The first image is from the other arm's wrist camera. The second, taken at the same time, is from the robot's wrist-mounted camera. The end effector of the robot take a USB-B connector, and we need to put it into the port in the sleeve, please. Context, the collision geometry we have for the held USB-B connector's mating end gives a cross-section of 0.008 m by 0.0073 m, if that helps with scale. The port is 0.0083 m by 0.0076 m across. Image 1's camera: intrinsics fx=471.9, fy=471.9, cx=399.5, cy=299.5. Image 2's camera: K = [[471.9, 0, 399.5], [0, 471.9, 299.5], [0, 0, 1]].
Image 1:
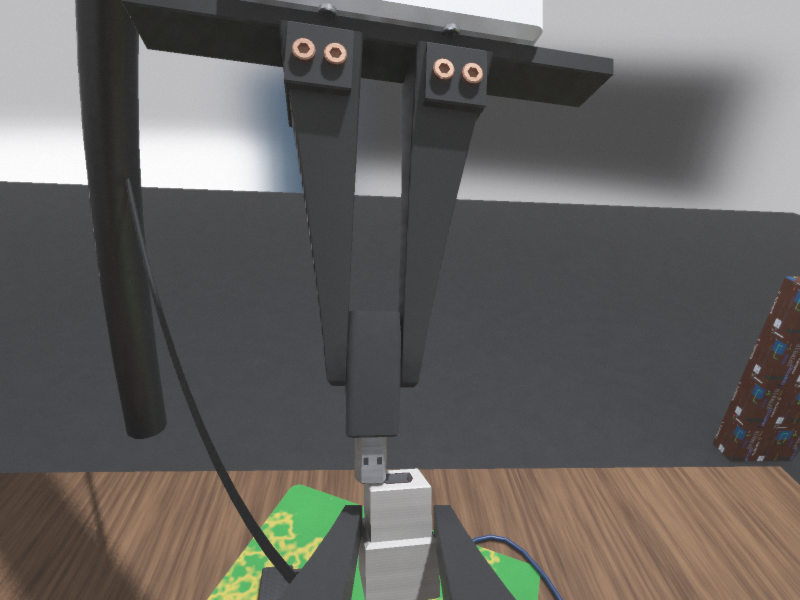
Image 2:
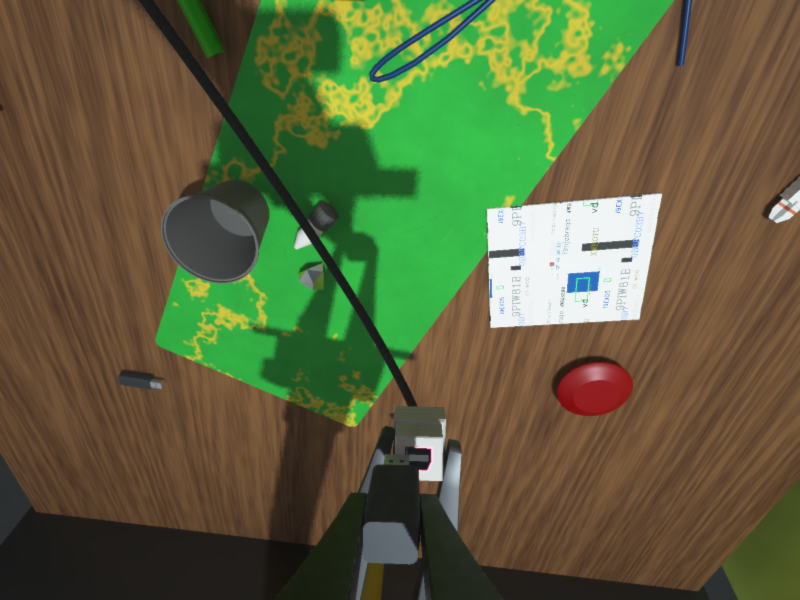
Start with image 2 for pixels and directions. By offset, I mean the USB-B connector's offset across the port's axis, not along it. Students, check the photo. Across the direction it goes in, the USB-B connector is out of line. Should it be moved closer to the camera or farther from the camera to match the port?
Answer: Closer
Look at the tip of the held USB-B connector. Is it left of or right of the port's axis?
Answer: left
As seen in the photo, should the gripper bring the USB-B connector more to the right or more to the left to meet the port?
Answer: It should bring it more to the right.
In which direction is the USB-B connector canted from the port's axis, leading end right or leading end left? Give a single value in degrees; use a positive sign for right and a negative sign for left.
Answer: -1
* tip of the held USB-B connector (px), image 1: [370, 479]
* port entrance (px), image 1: [396, 478]
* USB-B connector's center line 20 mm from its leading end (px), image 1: [371, 402]
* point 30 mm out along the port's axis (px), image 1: [395, 367]
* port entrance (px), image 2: [418, 459]
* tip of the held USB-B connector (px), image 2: [396, 464]
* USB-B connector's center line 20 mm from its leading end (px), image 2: [394, 493]
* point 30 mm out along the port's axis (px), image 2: [417, 506]
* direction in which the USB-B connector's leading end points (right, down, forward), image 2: [0.03, -0.07, 1.00]
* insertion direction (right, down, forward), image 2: [0.05, -0.09, 0.99]
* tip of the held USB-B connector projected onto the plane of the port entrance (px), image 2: [397, 463]
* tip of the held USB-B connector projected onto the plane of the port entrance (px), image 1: [370, 482]
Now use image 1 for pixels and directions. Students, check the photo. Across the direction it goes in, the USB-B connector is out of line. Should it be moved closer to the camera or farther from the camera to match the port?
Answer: Farther
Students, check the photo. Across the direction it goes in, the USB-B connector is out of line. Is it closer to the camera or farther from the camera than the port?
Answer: Closer
